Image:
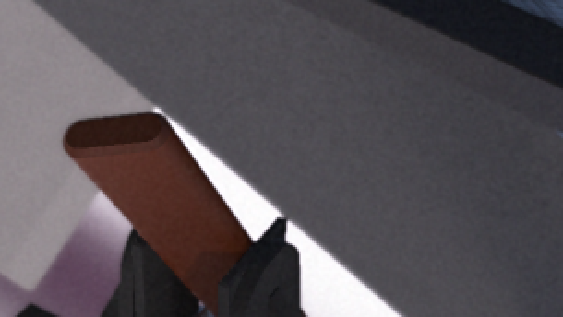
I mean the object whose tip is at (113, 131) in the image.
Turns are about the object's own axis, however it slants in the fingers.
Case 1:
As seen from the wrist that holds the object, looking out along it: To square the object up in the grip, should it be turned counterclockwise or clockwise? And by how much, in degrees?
28.3° counterclockwise
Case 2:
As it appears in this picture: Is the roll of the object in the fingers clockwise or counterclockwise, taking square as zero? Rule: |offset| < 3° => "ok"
Counterclockwise
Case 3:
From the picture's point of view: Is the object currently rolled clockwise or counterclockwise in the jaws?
Counterclockwise
